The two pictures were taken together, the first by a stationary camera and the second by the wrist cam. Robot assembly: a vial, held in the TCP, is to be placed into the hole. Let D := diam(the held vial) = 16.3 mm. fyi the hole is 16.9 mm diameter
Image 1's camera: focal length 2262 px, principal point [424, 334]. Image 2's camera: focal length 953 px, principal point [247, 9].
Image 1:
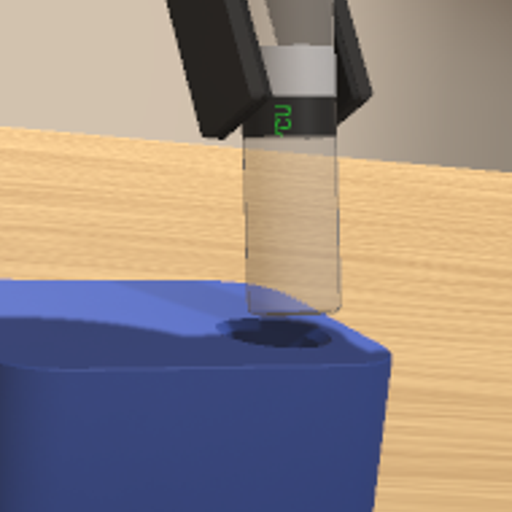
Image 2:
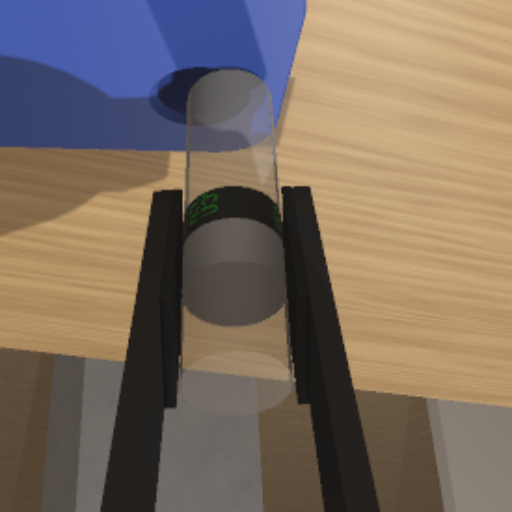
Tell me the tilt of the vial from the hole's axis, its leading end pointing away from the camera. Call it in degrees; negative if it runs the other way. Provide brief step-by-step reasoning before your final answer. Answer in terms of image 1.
If it were straight, the vial would be seen about 77° from end-on
It's seen about 87° from end-on
Its rear end leans 87 - 77 = 10° away from the camera, so its leading end points towards the camera
Answer: -10
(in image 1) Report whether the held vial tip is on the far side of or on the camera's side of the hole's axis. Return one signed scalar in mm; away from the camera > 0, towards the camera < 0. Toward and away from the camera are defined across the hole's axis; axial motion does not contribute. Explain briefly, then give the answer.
Image 1: leading end at [294, 313], hole at [274, 333]
Image 2: leading end at [229, 98], hole at [199, 97]
Let g be the gap along the axis, d the offset away from image 1's camera, and s the offset to the right in image 1
s ≈ 3.2 mm
In image 1 it looks 3.7 mm out along the axis: 0.97 g + 0.23 d = 3.7
In image 2 it looks 0.2 mm out along the axis: 0.82 g - 0.48 d + 0.32 s = 0.2
Solving: g = 2.4 mm, d = 5.9 mm
Answer: 5.9
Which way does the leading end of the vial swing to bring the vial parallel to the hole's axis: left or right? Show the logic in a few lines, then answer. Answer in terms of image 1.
Leading end at [294, 313]
50 mm back along its center line: [286, 23]
If it were straight, that would be at [327, 25]
The difference has a component of 41.6 px left
At about 5.89 px/mm, that's 41.6 / 5.89 = 7.1 mm
Its rear end leans asin(7.1 / 50) = 8° that way, so its leading end points right
Answer: Left
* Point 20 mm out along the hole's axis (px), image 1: [286, 218]
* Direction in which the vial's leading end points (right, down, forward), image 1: [0.03, 1.00, 0.06]
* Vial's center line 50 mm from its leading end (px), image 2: [235, 319]
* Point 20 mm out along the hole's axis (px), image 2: [201, 186]
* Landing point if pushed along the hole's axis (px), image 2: [229, 87]
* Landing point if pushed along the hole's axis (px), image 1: [293, 327]
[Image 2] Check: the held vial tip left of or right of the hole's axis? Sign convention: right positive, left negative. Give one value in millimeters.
5.9
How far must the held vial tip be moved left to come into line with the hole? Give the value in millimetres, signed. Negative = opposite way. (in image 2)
5.9
